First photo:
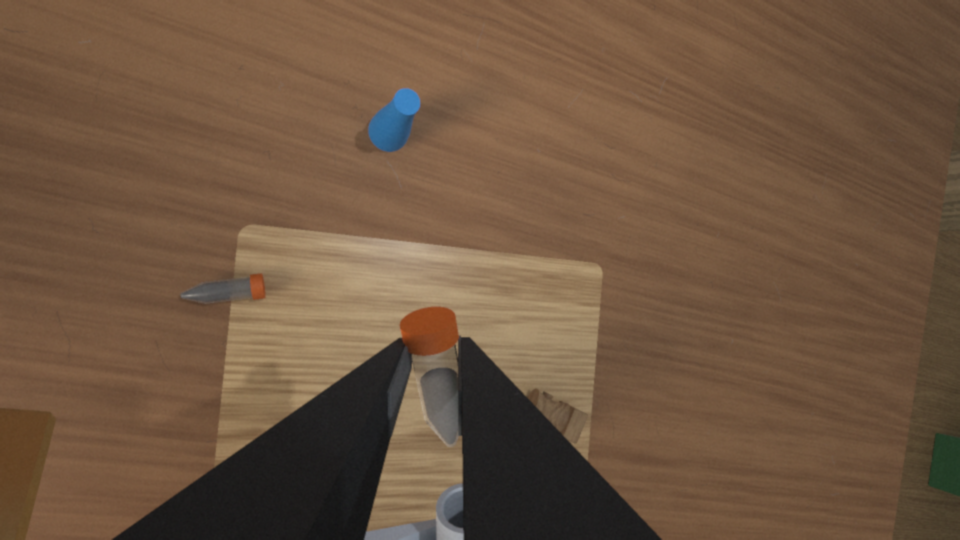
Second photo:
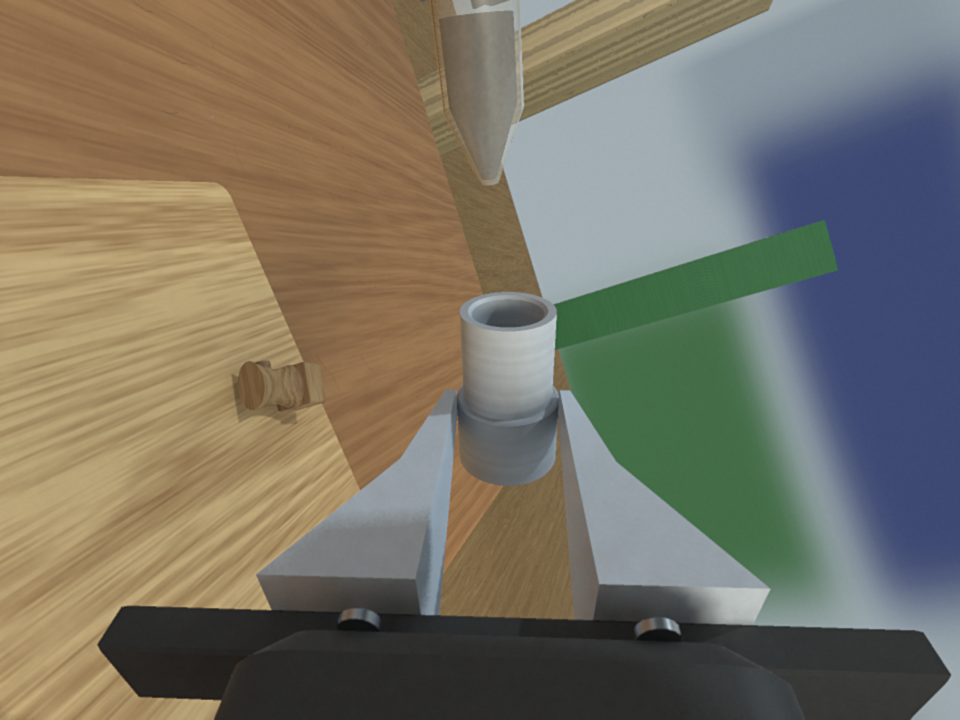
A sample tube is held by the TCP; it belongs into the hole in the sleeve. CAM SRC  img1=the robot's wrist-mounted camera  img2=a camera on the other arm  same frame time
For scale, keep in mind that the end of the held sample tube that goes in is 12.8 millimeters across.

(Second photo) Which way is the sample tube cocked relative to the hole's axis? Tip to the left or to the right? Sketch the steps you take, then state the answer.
Tip at [489, 182]
20 mm back along its center line: [478, 48]
If it were straight, that would be at [487, 47]
The difference has a component of 8.9 px to the left
At about 6.6 px/mm, that's 8.9 / 6.6 = 1.3 mm
Its rear end leans asin(1.3 / 20) = 4° that way, so its tip points to the right
Final answer: Right
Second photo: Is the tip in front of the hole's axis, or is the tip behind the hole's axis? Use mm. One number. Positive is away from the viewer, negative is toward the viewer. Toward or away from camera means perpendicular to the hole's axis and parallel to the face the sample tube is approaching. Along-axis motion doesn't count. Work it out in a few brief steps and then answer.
The second photo: tip at [489, 182], hole at [508, 310]
The first photo: tip at [451, 443], hole at [465, 506]
Let g be the gap along the axis, d the offset away from the second photo's camera, and s the offset to the right in the second photo
s ≈ -3.4 mm
In the second photo it looks 21.9 mm out along the axis: 0.91 g + 0.4 d + 0.01 s = 21.9
In the first photo it looks -4.7 mm across the axis (right is positive): 0.88 d + 0.48 s = -4.7
Solving: g = 25.6 mm, d = -3.5 mm
Final answer: -3.5
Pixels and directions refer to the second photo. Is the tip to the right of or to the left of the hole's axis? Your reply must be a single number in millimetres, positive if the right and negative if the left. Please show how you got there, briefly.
Tip at [489, 182], hole at [508, 310]
Gap along the axis ≈ 25.5 mm
Pushed straight in, it lands at [491, 317]
Its miss has a component of 17.0 px to the left
Scale that way ≈ 5.04 px/mm
Offset = 17.0 / 5.04 = 3.4 mm
Final answer: -3.4
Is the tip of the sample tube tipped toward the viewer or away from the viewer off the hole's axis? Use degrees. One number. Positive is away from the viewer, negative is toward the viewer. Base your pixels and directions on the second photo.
7
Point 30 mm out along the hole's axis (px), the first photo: [466, 434]
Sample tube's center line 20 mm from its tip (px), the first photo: [441, 390]
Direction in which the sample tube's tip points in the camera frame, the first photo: [0.12, 0.91, 0.39]
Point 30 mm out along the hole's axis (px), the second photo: [508, 151]
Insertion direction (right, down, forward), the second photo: [0.02, 0.87, 0.49]
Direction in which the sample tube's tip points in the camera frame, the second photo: [0.09, 0.80, 0.59]
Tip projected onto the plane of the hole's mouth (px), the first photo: [451, 503]
